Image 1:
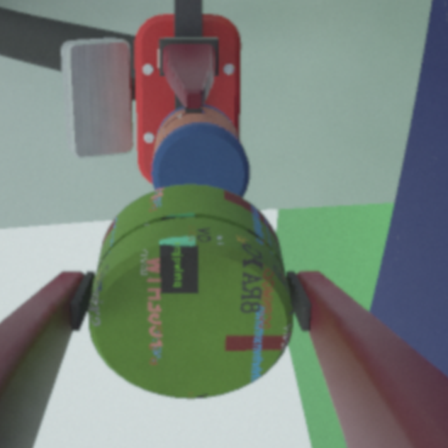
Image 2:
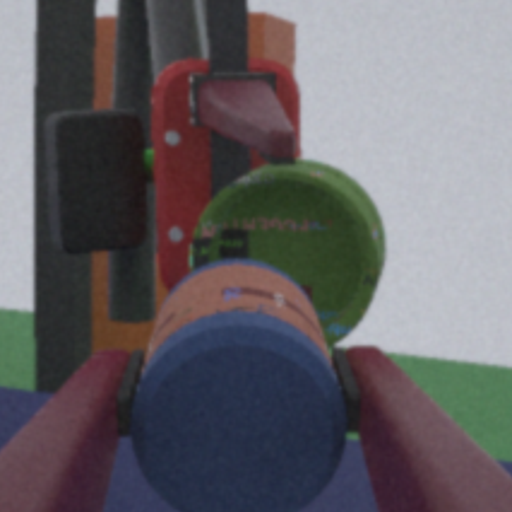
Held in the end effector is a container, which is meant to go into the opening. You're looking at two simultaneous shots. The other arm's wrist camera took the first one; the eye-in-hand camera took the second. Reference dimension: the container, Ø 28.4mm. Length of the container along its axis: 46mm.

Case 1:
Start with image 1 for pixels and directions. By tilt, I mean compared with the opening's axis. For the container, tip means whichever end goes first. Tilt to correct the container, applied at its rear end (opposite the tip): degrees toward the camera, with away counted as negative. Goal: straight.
13°
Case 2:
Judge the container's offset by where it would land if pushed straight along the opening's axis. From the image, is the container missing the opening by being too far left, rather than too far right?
No
